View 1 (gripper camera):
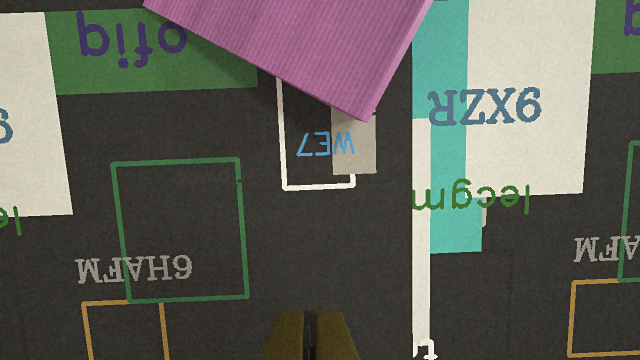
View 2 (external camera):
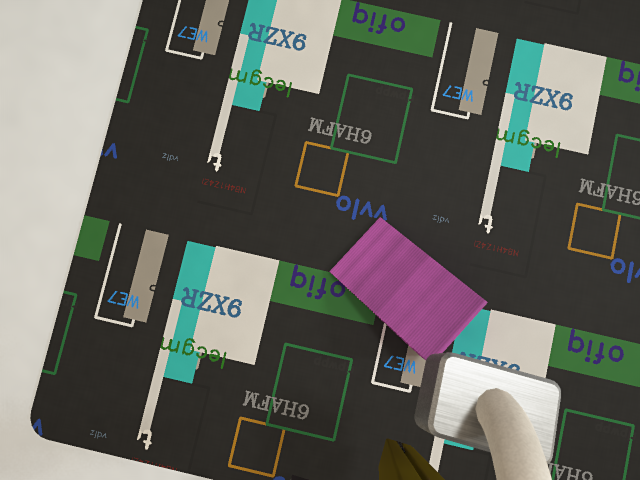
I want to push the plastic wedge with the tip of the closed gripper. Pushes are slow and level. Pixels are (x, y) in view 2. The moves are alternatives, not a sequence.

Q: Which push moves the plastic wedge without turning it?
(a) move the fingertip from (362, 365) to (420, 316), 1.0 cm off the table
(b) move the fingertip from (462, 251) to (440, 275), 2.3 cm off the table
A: (b)

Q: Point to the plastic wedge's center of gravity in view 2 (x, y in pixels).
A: (415, 298)

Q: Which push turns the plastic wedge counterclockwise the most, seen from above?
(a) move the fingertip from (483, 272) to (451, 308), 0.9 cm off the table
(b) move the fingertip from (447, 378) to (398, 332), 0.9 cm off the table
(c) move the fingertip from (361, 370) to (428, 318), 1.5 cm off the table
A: (c)

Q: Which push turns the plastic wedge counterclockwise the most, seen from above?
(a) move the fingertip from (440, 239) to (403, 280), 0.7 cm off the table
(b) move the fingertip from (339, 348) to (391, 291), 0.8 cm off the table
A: (a)
